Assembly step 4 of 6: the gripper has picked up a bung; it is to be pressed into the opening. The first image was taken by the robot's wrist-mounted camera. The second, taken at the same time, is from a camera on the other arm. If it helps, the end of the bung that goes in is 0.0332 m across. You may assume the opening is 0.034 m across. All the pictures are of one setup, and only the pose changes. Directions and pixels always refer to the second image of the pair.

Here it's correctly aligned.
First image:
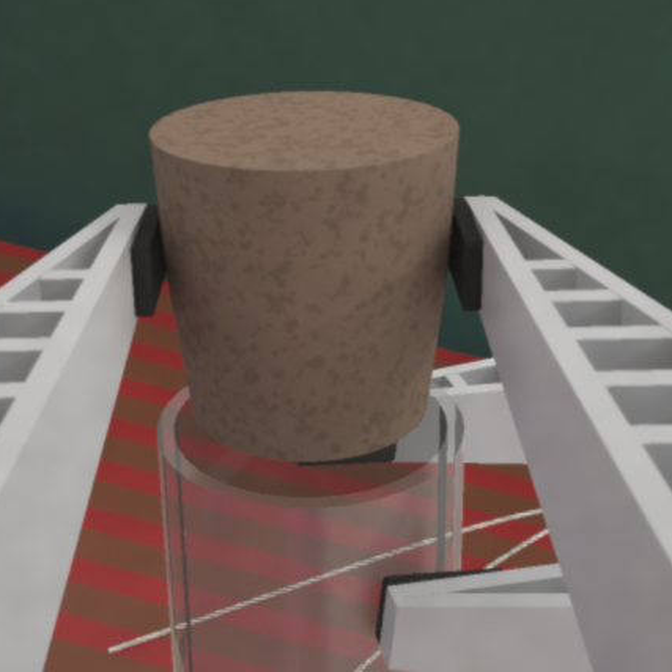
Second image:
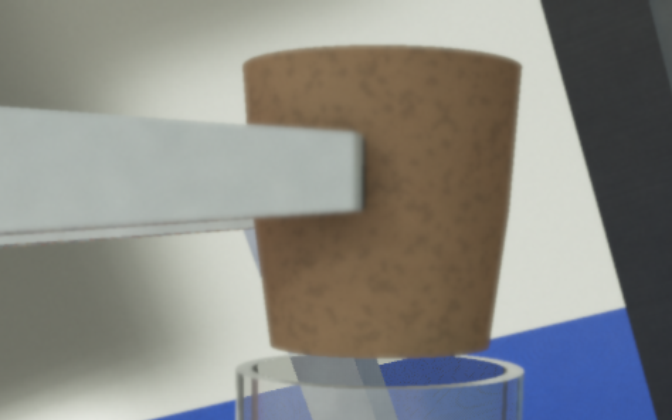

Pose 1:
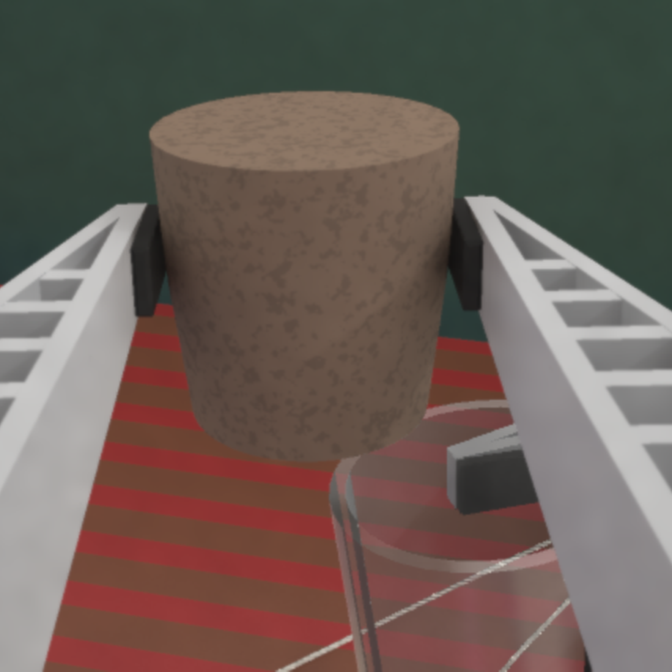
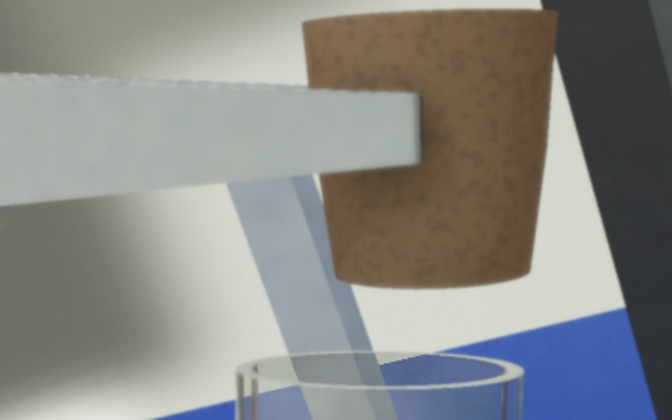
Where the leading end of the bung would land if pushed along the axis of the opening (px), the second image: (430, 352)

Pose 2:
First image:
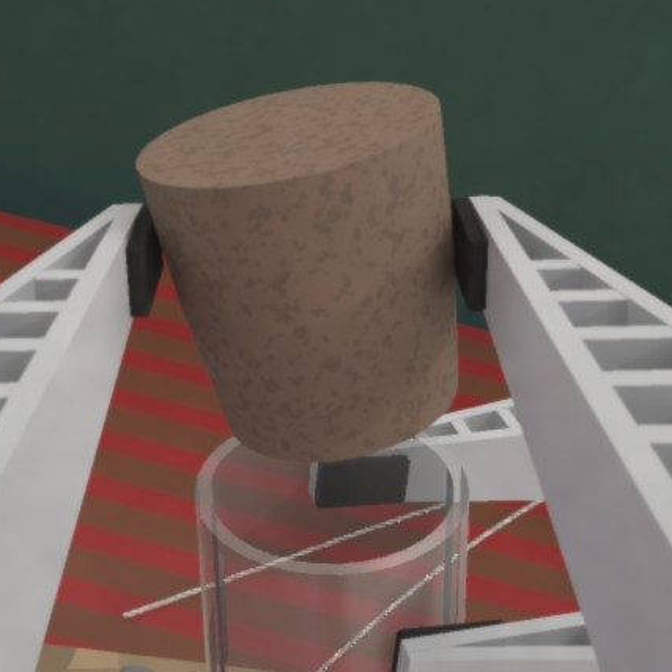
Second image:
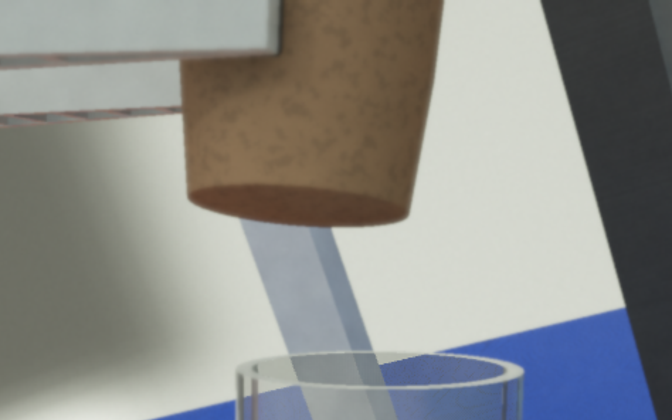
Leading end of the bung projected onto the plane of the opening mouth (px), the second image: (299, 365)

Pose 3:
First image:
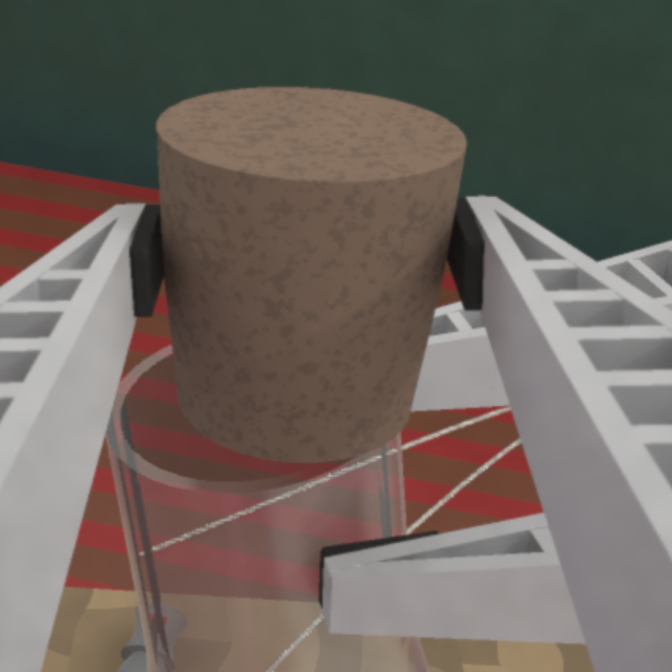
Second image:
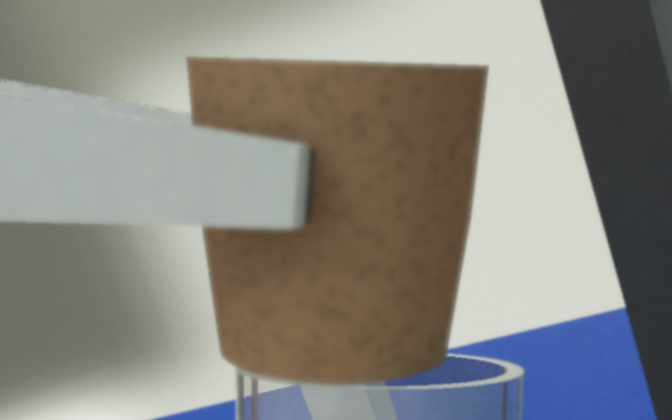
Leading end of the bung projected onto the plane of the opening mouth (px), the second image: (334, 371)
